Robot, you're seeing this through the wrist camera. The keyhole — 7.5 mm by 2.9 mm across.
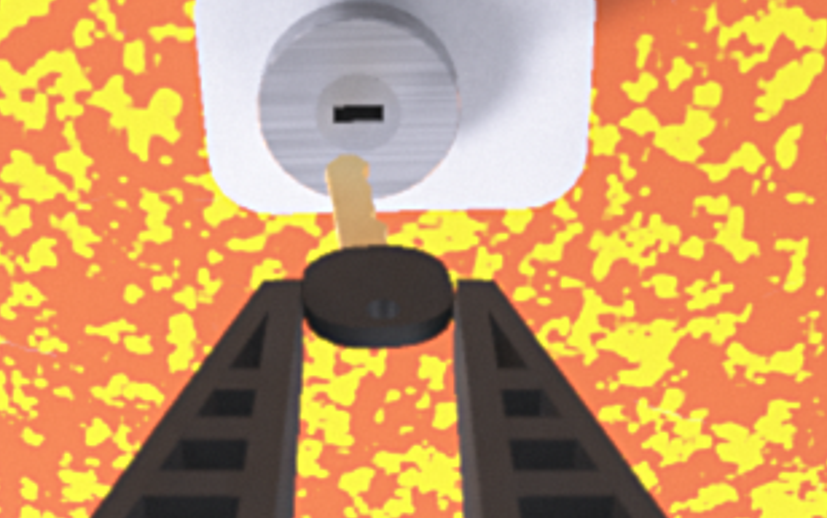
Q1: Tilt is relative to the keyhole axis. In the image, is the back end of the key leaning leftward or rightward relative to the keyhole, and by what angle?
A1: Rightward, 7°

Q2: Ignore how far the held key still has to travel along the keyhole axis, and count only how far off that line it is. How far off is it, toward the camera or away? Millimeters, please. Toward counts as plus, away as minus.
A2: -5 mm

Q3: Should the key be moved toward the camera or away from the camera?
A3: toward the camera

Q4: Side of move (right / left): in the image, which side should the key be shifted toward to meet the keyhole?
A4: Right
